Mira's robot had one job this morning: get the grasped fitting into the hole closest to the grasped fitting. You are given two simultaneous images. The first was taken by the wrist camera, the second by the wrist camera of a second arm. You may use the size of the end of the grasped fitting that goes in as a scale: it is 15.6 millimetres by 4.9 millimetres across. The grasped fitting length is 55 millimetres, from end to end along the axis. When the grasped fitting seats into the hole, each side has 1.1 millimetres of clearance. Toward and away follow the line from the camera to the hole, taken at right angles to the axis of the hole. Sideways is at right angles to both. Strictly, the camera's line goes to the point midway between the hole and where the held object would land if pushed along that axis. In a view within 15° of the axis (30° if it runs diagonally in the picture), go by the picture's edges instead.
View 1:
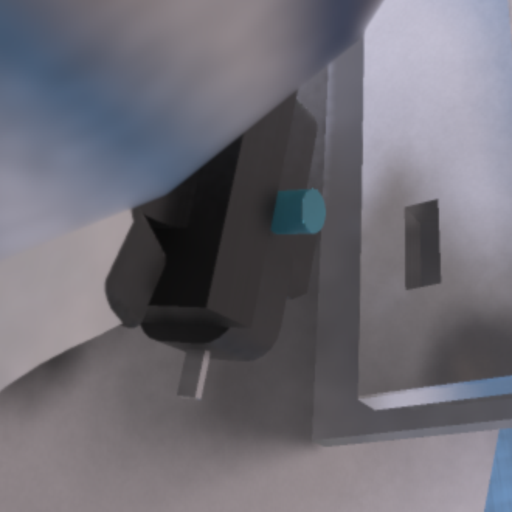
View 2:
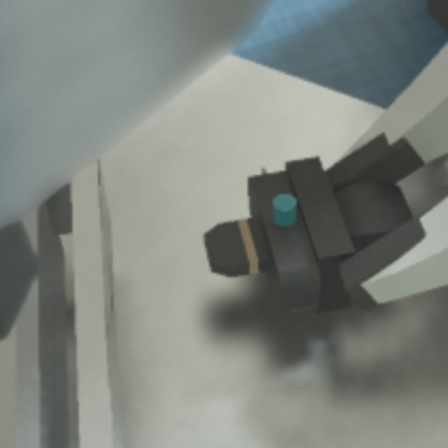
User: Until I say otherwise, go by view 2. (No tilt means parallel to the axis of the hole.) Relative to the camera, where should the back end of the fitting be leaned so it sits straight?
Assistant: Toward the camera
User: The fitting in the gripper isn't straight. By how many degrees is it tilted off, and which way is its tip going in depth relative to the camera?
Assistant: 3°, tip toward the camera
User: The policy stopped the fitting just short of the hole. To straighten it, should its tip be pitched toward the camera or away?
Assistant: Its tip should be pitched away from the camera.
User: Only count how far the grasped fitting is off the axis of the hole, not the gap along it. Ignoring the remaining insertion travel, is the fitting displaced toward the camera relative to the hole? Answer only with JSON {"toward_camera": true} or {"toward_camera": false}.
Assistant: {"toward_camera": false}
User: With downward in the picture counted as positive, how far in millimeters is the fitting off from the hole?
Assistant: -7.4 mm
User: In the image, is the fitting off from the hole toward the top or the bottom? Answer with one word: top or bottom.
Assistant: top
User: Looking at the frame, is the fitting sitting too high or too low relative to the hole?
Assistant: Too high
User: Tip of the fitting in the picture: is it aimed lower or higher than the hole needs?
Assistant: lower
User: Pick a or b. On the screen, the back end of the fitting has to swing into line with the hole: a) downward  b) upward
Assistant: a
